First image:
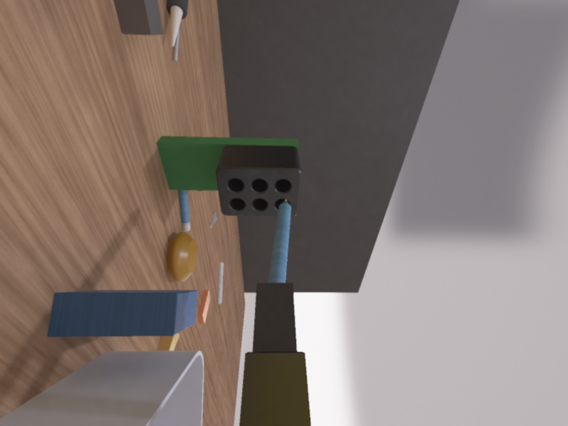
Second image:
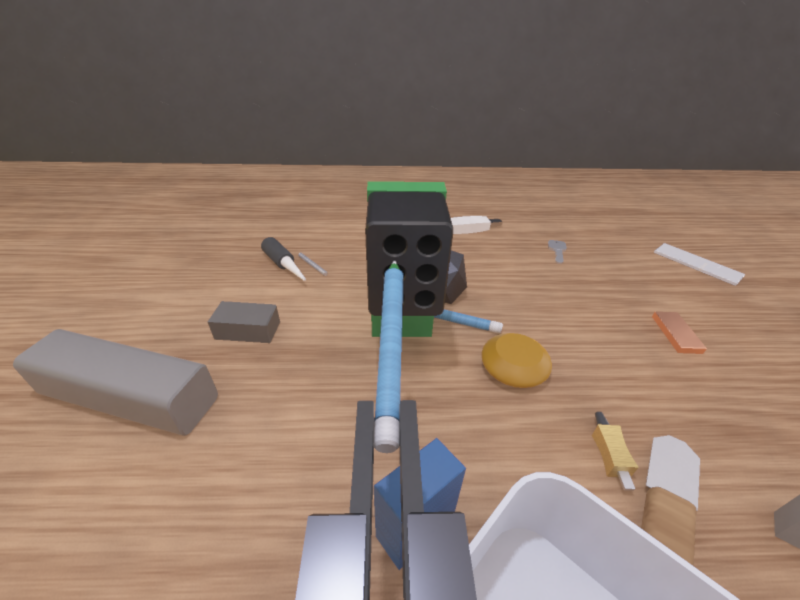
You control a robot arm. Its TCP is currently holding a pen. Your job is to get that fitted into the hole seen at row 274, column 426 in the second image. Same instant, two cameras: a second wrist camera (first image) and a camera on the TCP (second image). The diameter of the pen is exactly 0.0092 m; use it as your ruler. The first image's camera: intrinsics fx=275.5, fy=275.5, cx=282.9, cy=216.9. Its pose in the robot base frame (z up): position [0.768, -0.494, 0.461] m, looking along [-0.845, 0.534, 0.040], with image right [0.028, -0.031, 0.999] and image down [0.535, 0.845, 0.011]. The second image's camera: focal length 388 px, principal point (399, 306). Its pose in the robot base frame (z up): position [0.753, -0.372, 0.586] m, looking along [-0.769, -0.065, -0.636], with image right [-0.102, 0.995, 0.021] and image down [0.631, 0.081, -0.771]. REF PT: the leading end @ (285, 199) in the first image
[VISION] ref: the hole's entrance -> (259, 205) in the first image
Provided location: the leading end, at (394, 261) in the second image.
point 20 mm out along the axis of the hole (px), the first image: (258, 219)
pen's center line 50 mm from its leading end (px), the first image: (281, 242)
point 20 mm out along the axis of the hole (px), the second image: (429, 294)
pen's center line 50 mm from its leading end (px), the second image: (391, 332)
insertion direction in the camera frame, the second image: [-0.02, -0.64, 0.77]
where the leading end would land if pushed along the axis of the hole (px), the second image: (393, 243)
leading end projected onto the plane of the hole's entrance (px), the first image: (285, 186)

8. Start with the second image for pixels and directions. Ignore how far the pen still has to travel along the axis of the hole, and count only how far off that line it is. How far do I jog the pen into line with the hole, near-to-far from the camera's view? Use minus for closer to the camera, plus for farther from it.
+24 mm

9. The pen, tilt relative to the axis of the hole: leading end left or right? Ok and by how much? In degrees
right, 3°

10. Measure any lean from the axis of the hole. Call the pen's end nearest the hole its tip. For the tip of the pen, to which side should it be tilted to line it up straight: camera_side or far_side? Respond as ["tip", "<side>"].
["tip", "far_side"]

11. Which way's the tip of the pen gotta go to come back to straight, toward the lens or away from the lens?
Away

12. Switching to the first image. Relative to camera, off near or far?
Near
